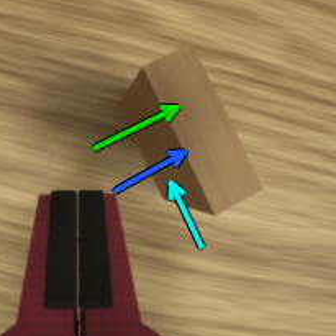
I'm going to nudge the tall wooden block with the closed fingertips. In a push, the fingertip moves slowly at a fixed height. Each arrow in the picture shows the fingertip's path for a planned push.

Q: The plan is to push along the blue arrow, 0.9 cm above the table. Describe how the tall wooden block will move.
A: It slides, and turns counterclockwise by about 50° (seen from above).
